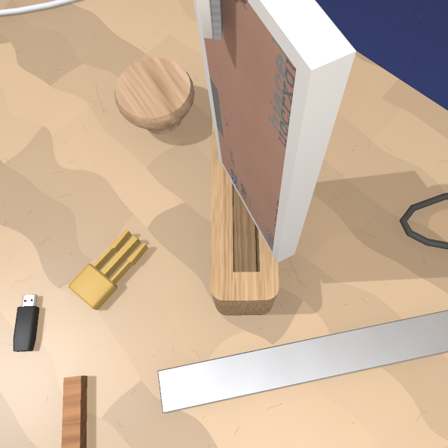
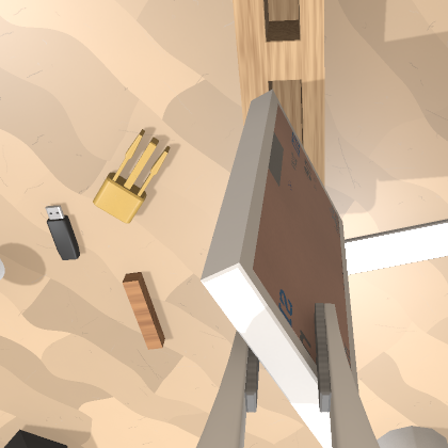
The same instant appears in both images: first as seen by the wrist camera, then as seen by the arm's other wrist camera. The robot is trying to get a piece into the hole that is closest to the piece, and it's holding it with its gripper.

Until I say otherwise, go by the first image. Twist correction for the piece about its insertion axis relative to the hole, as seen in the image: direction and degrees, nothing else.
clockwise 25.8°
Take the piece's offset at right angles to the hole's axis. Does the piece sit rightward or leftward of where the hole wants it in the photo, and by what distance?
Rightward, 4.9 mm
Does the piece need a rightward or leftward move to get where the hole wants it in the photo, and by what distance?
Leftward, 4.9 mm
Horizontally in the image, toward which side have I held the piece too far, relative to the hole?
The right.
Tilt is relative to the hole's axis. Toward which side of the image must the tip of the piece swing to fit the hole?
Left
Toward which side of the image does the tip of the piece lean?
Right
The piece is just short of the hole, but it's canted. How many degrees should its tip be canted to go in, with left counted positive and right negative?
+1.9°
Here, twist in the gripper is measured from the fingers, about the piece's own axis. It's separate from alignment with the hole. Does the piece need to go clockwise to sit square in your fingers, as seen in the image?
Yes
